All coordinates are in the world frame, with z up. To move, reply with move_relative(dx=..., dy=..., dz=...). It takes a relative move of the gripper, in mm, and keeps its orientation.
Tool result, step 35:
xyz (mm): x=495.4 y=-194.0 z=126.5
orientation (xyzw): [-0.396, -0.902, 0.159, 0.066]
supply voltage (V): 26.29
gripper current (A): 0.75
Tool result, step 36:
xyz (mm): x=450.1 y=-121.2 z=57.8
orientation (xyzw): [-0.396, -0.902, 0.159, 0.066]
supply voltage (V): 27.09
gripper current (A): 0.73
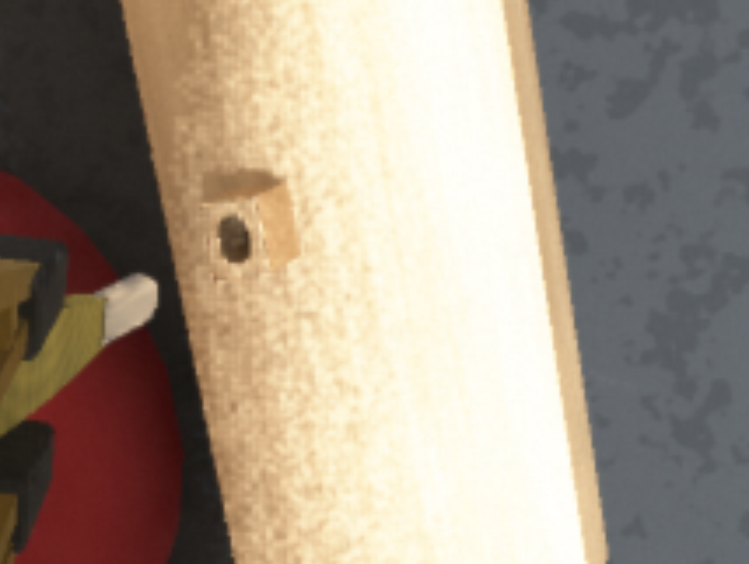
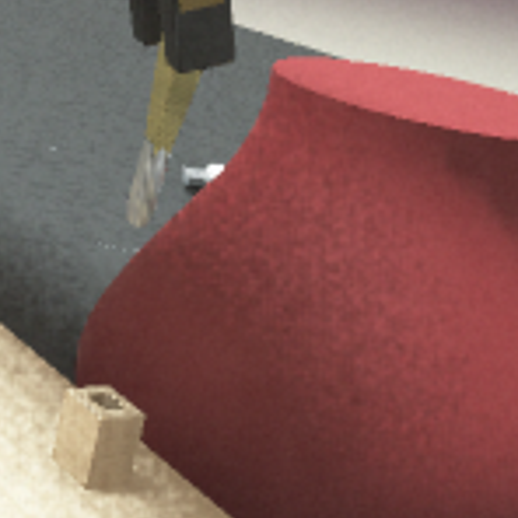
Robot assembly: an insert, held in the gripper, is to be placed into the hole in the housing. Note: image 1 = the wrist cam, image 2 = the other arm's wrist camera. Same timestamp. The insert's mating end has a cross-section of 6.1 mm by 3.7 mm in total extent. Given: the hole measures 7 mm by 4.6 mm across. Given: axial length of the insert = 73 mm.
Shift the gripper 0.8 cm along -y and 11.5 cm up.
move_relative(dx=0.0, dy=-8.0, dz=115.0)
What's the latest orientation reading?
[-0.396, -0.902, 0.159, 0.066]
